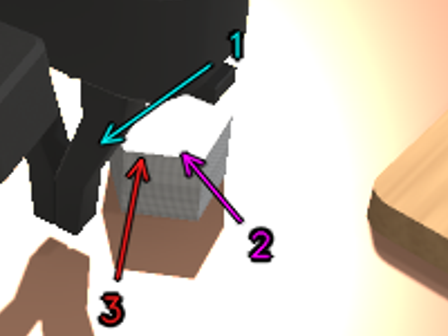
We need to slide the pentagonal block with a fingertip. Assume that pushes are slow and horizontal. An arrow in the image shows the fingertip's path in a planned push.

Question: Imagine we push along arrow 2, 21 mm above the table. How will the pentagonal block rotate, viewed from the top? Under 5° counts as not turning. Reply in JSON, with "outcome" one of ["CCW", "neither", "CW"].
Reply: {"outcome": "neither"}
